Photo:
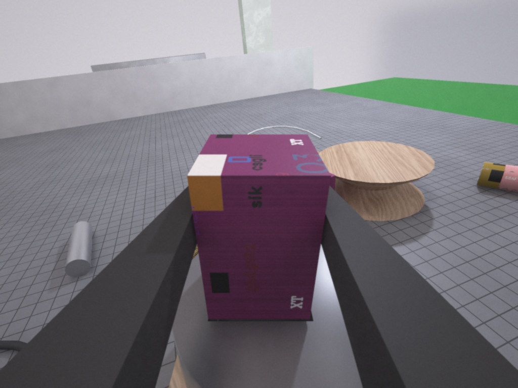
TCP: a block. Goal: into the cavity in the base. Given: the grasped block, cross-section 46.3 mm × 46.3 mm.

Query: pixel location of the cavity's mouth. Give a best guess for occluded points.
(260,280)

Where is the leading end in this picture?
(259,279)

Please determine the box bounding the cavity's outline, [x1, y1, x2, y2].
[207, 250, 313, 321]

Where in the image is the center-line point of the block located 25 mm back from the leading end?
(259,243)

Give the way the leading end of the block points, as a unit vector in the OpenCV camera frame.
[0.00, 0.87, 0.49]

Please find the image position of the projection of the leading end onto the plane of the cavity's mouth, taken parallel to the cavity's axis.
(259,283)

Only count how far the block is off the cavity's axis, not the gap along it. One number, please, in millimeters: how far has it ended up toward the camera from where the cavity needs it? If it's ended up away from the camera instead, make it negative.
+2.2 mm

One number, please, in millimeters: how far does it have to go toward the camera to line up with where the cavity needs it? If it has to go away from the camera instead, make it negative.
-2.2 mm

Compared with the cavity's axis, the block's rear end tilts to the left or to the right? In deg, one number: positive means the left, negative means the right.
0

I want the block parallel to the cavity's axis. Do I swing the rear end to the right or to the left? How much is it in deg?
0°
